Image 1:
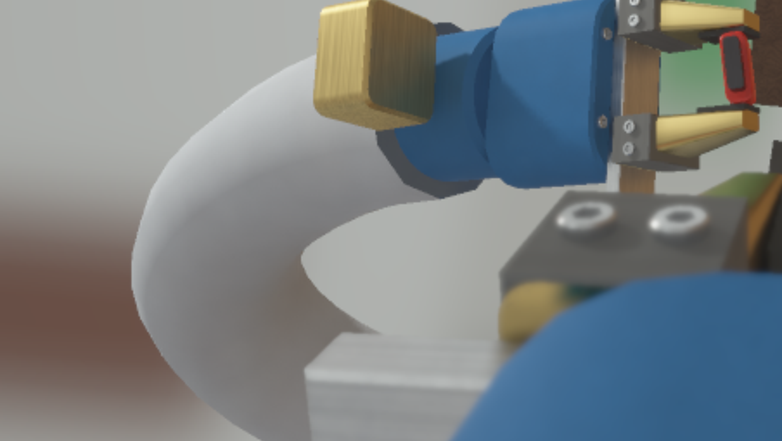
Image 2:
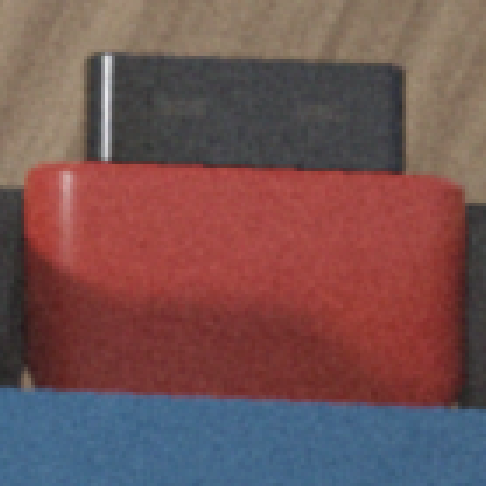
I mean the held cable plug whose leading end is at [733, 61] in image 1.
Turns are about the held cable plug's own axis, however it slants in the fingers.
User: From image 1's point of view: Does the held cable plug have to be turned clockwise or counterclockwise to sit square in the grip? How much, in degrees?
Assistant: 7° clockwise
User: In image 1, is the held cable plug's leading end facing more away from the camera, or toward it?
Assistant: Toward
